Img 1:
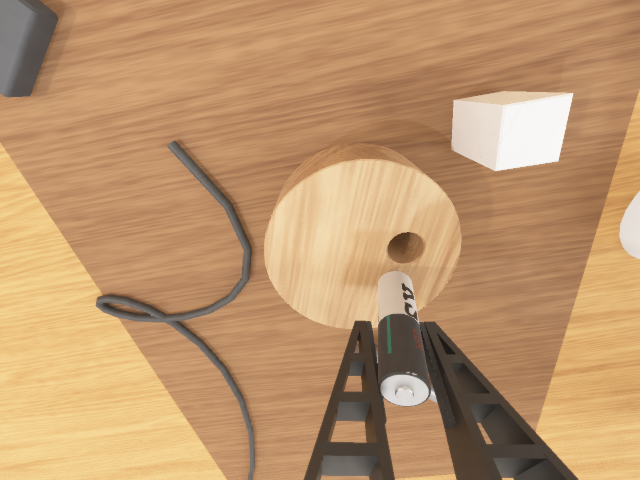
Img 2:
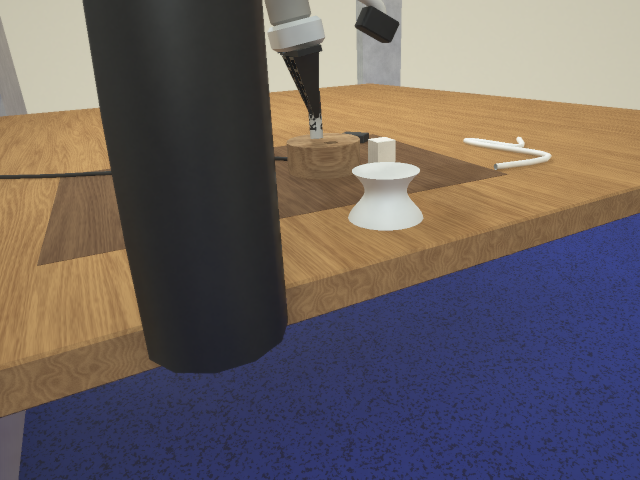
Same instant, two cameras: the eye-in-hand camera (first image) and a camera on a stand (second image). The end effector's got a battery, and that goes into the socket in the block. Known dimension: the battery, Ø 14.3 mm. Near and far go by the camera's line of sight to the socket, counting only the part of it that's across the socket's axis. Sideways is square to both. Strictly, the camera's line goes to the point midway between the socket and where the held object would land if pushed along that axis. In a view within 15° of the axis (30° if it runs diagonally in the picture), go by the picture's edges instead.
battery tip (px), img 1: [394, 284]
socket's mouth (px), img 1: [405, 249]
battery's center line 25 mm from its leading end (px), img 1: [398, 326]
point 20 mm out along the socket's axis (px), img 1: [420, 277]
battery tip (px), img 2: [316, 138]
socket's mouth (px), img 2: [331, 142]
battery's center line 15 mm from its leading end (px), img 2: [315, 124]
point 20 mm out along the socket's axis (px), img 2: [330, 123]
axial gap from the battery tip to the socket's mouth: 0.005 m
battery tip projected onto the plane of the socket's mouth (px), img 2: [317, 142]
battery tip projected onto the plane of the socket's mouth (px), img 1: [392, 278]

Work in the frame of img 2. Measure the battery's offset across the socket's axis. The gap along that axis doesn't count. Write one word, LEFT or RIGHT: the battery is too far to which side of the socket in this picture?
LEFT

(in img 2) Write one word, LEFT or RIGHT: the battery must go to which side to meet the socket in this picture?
RIGHT

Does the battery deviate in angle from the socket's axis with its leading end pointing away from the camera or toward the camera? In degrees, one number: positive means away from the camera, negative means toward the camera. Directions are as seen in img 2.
-9.9

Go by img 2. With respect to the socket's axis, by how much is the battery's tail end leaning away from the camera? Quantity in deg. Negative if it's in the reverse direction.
9.9

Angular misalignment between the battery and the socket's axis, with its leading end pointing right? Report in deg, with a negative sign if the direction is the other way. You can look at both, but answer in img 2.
1.6

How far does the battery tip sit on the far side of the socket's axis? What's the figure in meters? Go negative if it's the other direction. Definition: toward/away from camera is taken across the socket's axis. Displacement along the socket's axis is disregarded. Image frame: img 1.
0.012

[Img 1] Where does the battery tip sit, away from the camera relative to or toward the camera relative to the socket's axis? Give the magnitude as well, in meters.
away, 0.012 m
